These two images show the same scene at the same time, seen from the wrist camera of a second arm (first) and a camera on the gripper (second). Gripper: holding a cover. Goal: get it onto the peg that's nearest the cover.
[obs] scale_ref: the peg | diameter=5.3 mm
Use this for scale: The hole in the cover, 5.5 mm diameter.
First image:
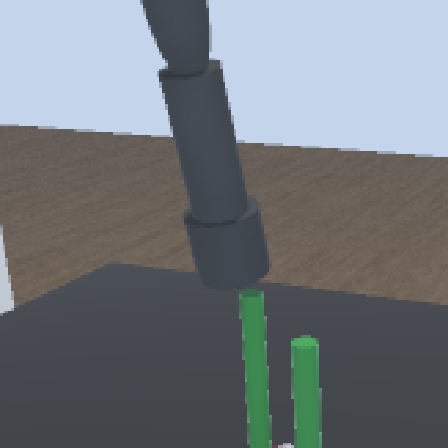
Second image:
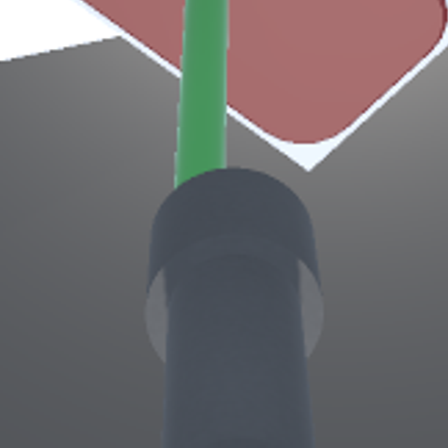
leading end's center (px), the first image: [234, 271]
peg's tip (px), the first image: [251, 293]
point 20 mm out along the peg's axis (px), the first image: [246, 205]
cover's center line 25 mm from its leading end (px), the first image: [211, 167]
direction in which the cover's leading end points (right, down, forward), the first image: [0.10, 0.83, 0.55]
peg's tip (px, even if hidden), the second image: [198, 217]
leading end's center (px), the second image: [232, 241]
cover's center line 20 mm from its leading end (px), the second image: [235, 340]
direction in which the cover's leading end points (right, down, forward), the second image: [-0.02, -0.35, 0.94]
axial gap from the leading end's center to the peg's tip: 4.9 mm
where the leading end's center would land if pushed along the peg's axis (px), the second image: [232, 211]
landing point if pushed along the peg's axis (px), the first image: [236, 292]

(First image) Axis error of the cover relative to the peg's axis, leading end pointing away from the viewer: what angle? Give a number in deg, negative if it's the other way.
10

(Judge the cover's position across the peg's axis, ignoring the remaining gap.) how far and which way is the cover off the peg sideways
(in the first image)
3.3 mm left

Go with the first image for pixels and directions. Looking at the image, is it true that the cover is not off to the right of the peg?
Yes

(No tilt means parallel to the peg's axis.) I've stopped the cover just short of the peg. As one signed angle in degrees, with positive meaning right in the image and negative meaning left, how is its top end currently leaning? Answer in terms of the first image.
-7°

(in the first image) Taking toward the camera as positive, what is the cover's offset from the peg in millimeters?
-1.2 mm

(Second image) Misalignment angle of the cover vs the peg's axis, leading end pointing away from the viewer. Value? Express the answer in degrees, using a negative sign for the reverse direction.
12

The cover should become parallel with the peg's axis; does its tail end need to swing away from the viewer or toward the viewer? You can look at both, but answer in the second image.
away
